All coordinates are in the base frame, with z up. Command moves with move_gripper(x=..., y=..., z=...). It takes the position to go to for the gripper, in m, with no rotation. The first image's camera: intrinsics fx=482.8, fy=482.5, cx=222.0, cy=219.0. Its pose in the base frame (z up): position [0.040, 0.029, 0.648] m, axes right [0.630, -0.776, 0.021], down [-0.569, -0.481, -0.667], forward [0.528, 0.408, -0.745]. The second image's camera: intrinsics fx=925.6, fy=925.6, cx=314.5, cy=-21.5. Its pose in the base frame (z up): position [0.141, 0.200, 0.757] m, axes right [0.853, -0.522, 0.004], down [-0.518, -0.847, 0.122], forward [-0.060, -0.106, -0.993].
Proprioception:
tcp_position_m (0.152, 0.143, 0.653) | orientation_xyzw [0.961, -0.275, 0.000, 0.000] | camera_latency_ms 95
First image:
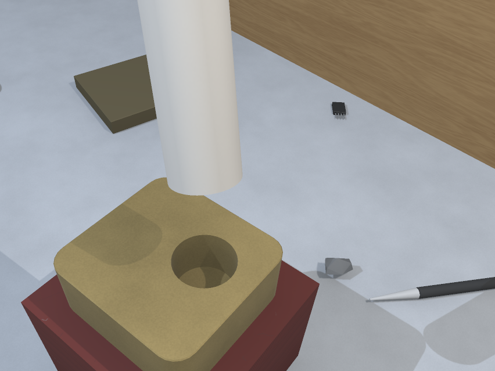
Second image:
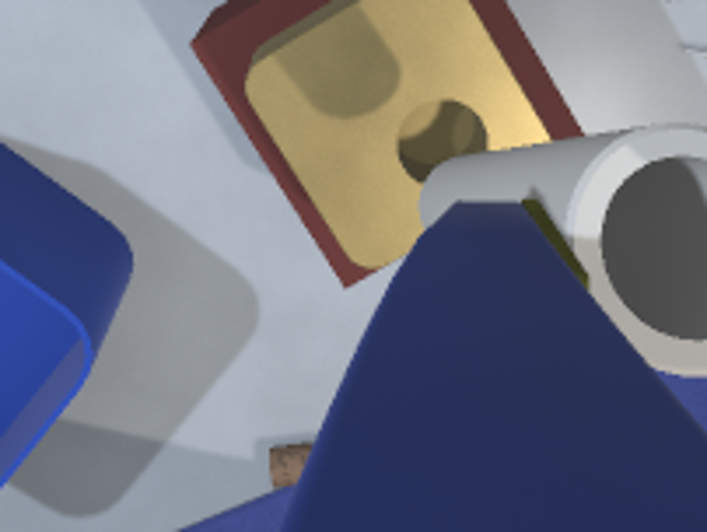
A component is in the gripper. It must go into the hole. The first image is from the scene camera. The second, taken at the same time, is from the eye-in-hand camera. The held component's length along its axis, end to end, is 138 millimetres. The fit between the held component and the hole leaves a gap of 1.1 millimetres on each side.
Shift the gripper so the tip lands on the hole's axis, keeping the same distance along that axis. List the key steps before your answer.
Now at (0.152, 0.143, 0.653)
Move by (0.001, 0.001, 0.000)
x: 0.152 + 0.001 = 0.153
y: 0.143 + 0.001 = 0.144
z: 0.653 + 0.000 = 0.653
So: move_gripper(x=0.153, y=0.144, z=0.653)
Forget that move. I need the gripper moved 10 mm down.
move_gripper(x=0.152, y=0.143, z=0.643)
